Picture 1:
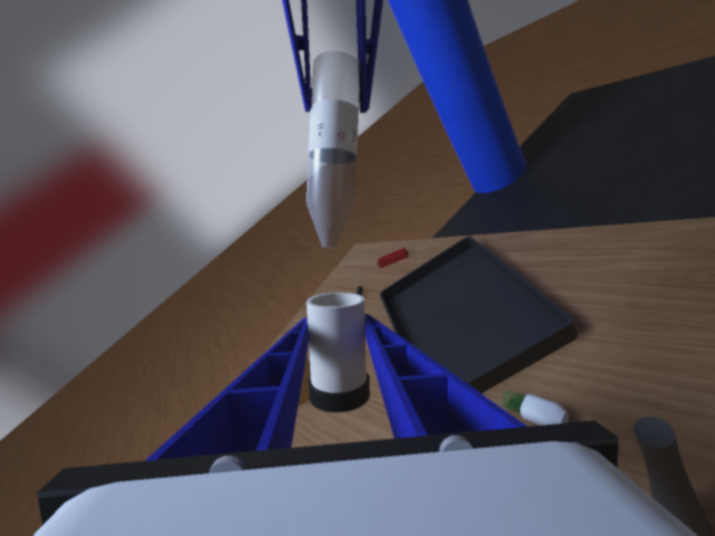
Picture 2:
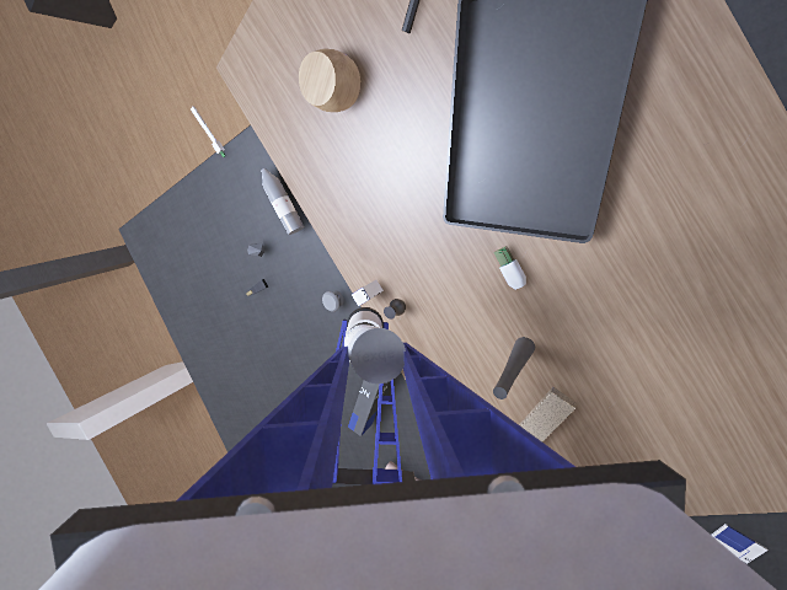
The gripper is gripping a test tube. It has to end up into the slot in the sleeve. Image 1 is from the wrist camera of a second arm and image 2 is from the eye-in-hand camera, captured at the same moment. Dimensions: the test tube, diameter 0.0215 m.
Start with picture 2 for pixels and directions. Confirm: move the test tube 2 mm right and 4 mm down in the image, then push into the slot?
Not yet. Swing the test tube's back end 6° left and 10° down in the image, pivoting on its leading end. Then make that move, and push it straight in.
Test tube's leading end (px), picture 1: (328, 247)
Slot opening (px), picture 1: (335, 299)
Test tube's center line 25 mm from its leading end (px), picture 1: (331, 192)
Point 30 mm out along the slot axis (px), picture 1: (332, 232)
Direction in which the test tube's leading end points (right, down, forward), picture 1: [-0.05, 1.00, -0.01]
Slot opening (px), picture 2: (364, 339)
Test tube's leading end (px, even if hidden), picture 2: (361, 341)
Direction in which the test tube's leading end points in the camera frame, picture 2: [-0.17, 0.05, 0.98]
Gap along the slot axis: 23 mm
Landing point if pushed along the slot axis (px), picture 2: (361, 333)
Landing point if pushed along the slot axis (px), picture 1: (330, 297)

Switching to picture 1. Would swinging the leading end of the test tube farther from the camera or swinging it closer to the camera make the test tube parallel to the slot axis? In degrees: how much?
10° farther
